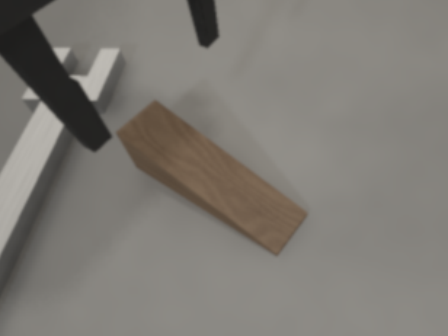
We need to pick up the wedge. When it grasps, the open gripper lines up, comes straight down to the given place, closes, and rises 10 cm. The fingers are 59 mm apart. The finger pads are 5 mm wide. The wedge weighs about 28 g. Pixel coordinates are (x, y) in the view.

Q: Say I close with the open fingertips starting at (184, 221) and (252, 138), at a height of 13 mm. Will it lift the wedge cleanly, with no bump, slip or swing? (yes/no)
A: yes
